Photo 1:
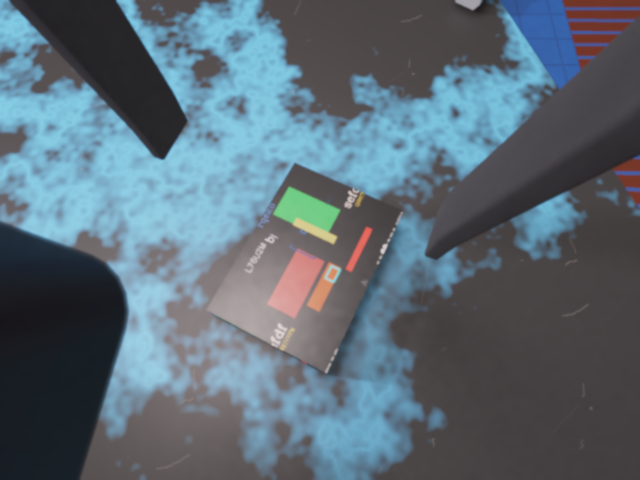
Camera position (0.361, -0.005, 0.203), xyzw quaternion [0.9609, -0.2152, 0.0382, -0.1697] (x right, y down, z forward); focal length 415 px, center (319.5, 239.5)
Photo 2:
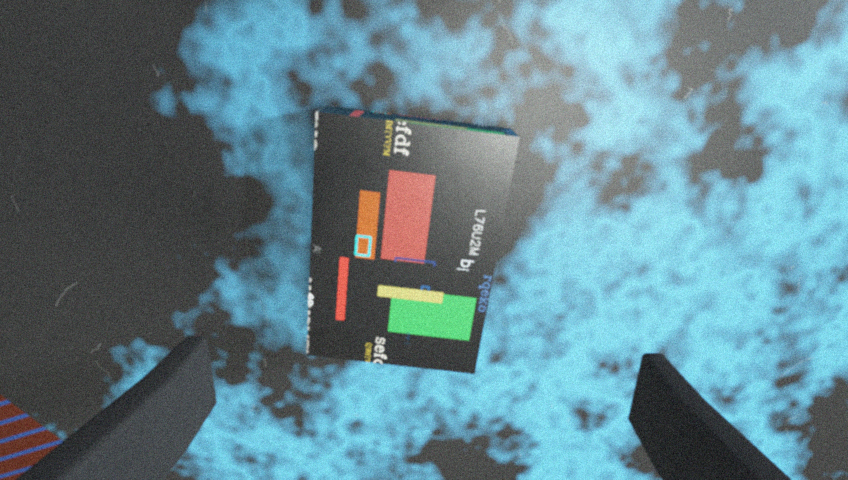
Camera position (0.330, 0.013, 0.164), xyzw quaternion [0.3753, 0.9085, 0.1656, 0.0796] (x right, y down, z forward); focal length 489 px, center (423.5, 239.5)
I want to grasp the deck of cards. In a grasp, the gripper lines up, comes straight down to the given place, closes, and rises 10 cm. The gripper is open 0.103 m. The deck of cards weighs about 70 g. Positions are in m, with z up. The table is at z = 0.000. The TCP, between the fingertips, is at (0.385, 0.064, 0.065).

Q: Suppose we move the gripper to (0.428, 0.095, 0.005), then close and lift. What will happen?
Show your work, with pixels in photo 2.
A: Open fingertips: (276, 389) and (535, 399)
Their height above the table: 0.005 m
Way in: clear.
Between the pads: nothing. They close 0.010 m to the side of it.
Answer: The fingers miss it, and close on air.
